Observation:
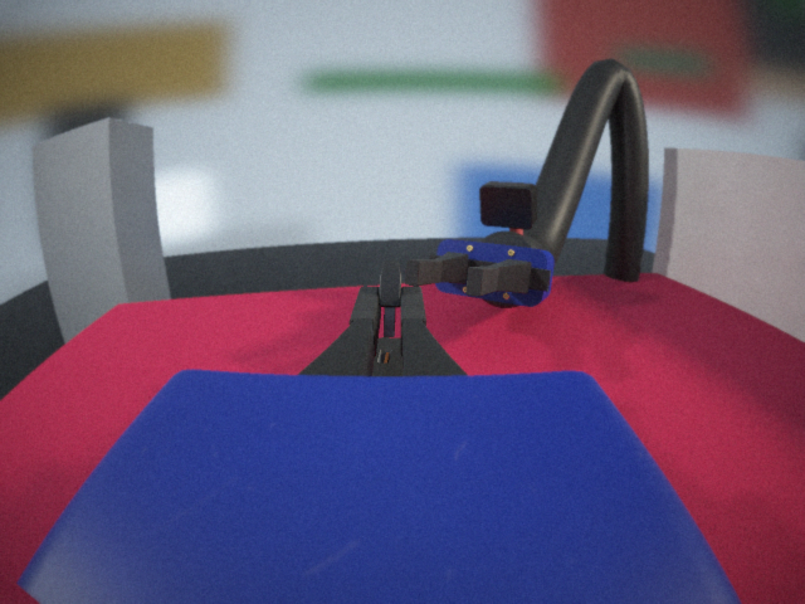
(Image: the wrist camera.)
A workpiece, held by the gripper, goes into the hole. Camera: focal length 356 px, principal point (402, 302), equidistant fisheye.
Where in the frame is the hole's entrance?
(384, 355)

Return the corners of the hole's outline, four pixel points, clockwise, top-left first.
(380, 348), (391, 349), (389, 363), (376, 362)

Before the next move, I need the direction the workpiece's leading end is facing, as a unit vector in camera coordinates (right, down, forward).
[-0.03, 1.00, -0.03]

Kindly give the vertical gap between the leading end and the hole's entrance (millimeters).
11.1 mm

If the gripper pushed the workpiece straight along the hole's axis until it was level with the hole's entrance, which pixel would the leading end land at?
(389, 359)

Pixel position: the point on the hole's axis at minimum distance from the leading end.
(383, 332)

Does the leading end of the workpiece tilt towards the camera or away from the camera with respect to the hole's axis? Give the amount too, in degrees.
towards, 22°

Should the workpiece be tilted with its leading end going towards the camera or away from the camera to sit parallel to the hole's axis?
away

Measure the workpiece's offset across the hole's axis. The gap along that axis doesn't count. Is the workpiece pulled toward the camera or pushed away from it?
pulled

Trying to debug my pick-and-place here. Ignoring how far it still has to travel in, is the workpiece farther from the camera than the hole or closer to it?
Closer

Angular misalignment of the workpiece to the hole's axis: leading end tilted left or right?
left
